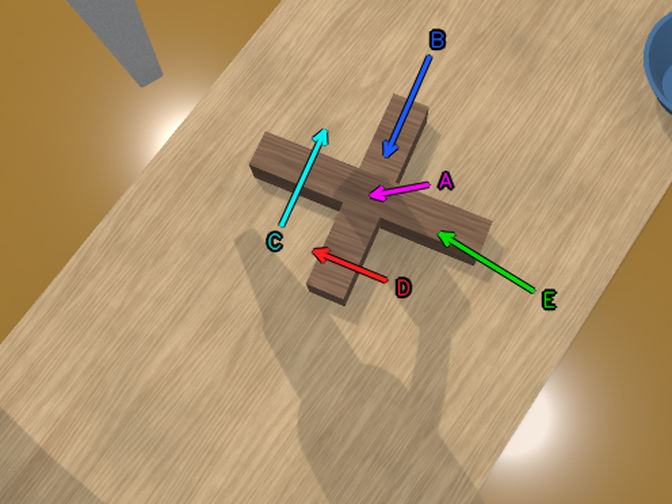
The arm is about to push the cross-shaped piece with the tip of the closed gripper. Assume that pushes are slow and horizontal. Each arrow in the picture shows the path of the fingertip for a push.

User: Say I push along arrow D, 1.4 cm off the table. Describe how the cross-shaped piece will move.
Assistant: It slides, and turns clockwise by about 25° (seen from above).
